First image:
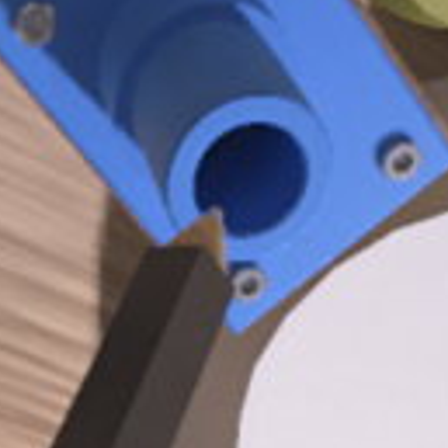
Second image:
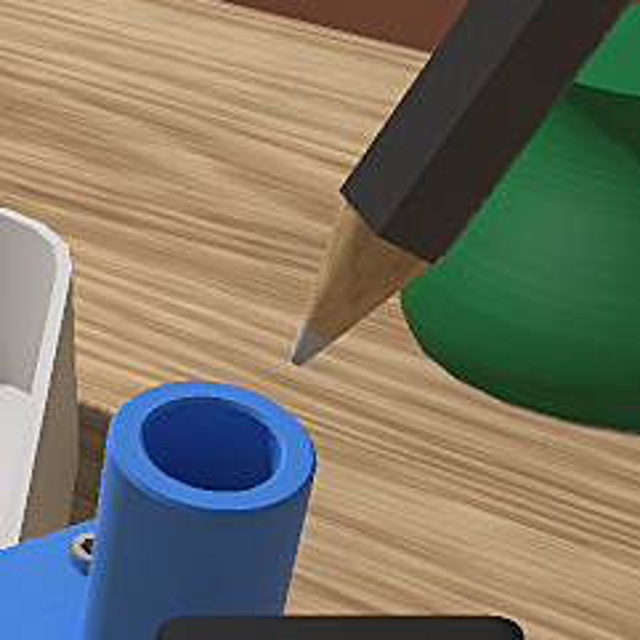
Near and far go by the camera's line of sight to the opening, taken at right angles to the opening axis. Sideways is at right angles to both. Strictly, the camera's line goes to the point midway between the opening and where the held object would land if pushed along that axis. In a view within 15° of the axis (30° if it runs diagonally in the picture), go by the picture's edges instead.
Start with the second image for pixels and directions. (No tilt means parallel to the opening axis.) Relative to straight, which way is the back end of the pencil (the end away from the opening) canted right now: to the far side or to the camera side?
Far side

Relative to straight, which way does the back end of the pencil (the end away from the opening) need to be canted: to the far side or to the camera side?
Camera side

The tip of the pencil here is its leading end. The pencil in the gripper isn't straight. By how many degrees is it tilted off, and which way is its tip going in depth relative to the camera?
10°, tip toward the camera

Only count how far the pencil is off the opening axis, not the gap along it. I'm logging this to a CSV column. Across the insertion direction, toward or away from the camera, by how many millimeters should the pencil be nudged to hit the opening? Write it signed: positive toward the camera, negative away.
-0.7

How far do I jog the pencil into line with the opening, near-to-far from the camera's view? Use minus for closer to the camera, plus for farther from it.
+0.7 mm

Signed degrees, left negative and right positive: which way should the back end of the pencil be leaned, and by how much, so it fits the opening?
-22°

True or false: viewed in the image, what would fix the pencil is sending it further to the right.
False
